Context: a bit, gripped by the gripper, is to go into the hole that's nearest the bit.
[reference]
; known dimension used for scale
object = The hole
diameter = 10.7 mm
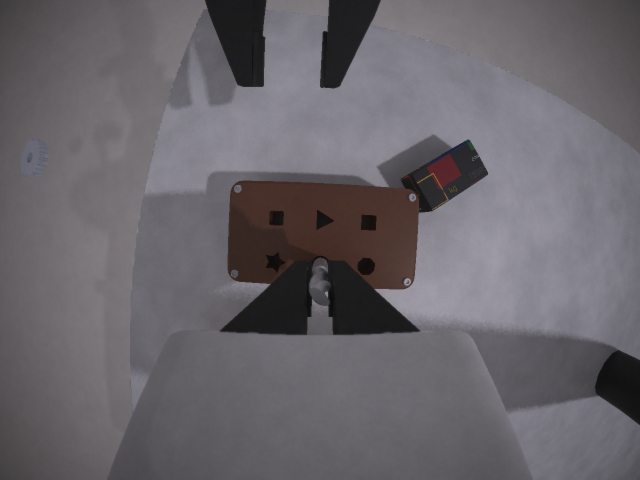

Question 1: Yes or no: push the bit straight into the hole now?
Yes. It's lined up and straight, so guide it straight in.

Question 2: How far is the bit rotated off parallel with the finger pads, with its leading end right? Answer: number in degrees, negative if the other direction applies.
0

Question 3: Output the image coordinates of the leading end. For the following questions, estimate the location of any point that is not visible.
(320, 264)

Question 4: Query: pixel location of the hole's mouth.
(320, 264)

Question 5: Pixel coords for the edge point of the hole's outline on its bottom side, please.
(320, 273)

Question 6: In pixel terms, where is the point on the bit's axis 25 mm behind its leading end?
(320, 271)

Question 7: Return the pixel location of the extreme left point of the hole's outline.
(311, 264)

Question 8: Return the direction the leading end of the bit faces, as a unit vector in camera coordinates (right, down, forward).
[0.01, -0.05, 1.00]

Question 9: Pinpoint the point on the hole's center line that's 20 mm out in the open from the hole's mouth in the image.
(320, 269)

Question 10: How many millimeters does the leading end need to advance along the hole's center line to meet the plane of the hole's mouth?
Unclear when looking along the axis: probably 0 to 16 mm. A side view would help.

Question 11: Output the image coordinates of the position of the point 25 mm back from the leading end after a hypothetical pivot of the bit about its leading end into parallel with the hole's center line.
(320, 271)

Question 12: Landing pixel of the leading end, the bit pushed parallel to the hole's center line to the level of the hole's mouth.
(320, 264)

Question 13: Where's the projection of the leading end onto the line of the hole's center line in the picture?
(320, 265)
